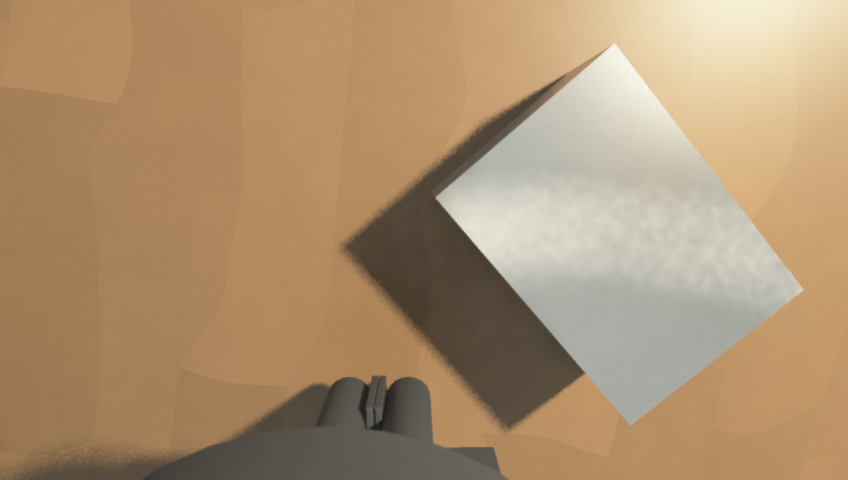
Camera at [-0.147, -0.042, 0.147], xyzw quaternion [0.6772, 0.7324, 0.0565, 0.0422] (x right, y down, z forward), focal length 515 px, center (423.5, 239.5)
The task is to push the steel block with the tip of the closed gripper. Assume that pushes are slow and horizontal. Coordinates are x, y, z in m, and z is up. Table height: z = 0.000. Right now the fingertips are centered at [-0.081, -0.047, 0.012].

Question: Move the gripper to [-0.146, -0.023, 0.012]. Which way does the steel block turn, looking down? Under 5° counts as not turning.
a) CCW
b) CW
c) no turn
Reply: b
